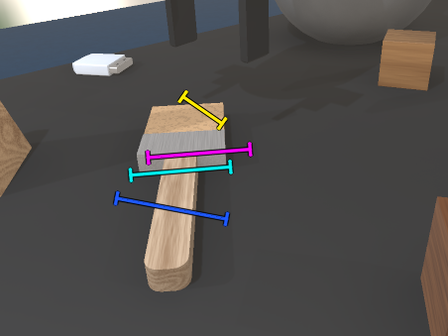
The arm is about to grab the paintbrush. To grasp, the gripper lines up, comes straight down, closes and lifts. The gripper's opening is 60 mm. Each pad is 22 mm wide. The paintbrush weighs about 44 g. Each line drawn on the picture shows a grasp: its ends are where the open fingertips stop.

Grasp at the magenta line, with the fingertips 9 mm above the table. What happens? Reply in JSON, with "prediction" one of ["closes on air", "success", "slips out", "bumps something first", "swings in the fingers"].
{"prediction": "bumps something first"}
